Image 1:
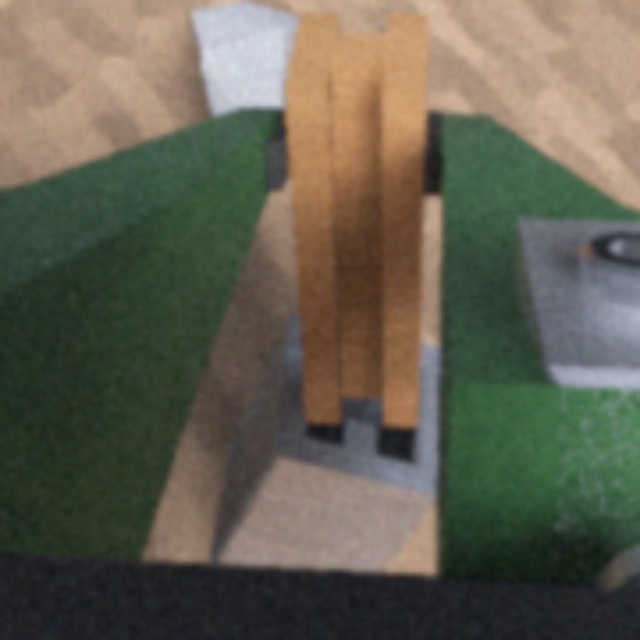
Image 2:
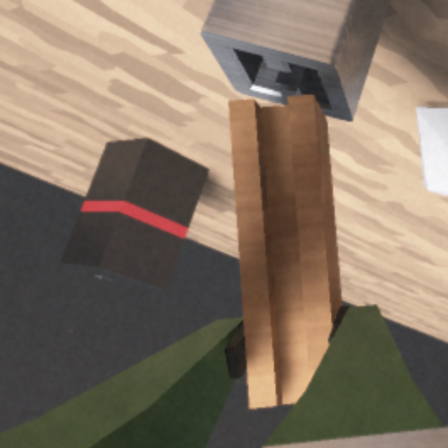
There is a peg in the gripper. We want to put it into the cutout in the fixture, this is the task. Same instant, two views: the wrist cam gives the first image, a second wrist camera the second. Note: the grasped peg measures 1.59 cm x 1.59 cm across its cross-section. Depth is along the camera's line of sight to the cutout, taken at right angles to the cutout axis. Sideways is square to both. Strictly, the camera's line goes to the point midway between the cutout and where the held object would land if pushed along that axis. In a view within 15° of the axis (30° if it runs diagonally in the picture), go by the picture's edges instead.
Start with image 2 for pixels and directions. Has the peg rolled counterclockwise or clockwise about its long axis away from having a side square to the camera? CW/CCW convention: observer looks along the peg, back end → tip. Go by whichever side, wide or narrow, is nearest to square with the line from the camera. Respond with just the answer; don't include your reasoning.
counterclockwise
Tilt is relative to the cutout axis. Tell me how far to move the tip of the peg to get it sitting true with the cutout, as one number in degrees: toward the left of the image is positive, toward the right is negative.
-21.2°
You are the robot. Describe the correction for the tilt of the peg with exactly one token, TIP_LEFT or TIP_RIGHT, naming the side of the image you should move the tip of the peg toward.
TIP_RIGHT
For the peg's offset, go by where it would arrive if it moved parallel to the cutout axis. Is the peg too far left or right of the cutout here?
right
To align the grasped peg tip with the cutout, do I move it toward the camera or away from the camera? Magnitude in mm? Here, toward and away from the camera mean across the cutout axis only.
away, 2.9 mm
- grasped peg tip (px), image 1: (365, 381)
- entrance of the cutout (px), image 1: (366, 398)
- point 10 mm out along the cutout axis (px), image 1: (388, 362)
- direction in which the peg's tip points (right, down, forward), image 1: [0.01, 0.82, 0.58]
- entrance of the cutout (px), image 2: (282, 80)
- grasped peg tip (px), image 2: (280, 110)
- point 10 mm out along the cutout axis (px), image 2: (266, 124)
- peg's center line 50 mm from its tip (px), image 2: (299, 361)
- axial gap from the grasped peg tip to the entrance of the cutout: 7.3 mm
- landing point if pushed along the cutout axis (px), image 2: (291, 78)
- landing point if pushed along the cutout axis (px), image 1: (349, 407)
